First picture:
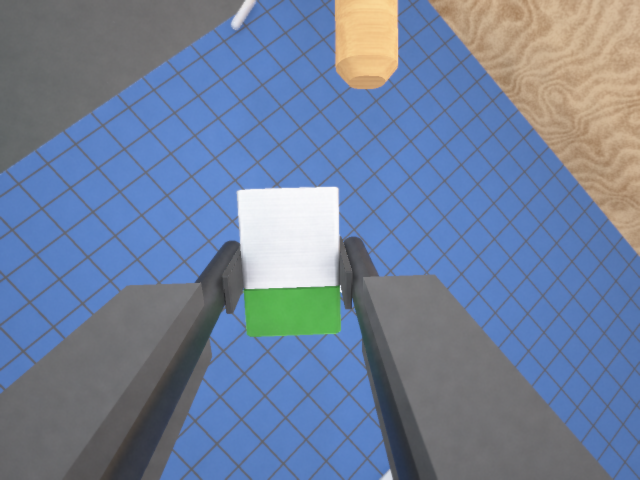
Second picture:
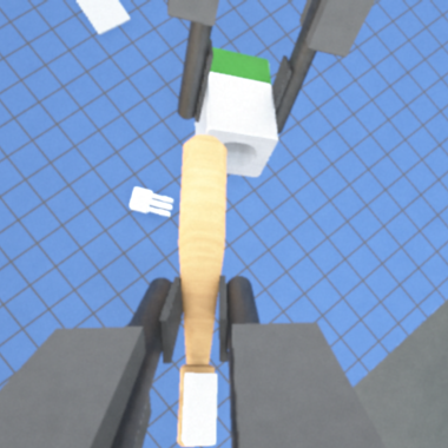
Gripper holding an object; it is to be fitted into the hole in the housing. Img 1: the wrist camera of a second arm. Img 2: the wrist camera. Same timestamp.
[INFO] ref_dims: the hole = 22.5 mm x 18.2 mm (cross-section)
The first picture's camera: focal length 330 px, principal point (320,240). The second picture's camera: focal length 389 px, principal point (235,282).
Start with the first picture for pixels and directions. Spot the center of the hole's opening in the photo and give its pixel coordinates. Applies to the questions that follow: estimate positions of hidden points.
(290,188)

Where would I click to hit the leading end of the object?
(366,82)

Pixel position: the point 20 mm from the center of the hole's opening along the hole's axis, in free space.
(287,136)

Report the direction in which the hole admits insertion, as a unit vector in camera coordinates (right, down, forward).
[0.03, 0.99, 0.17]

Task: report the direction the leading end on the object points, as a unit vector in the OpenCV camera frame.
[0.01, 1.00, 0.00]

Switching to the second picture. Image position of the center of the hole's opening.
(235,154)

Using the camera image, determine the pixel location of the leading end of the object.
(205,140)

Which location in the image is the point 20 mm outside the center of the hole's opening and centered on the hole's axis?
(237,187)

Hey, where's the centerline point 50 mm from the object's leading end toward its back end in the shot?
(201,264)

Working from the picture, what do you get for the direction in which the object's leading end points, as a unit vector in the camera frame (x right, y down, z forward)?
[0.01, -0.98, 0.22]

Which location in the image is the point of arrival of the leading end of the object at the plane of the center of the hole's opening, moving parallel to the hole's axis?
(203,86)

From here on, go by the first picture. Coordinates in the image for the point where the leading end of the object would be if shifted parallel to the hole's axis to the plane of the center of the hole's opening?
(367,187)

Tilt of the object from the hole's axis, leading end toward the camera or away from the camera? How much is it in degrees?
Toward, 10°

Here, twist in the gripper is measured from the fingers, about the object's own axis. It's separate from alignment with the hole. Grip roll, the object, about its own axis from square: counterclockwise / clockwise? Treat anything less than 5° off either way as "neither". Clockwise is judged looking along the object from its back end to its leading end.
Clockwise

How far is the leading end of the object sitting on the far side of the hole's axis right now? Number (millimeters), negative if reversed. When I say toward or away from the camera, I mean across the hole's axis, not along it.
-37.3

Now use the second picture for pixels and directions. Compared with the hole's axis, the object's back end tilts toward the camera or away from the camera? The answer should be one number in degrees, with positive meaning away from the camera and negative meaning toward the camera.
9
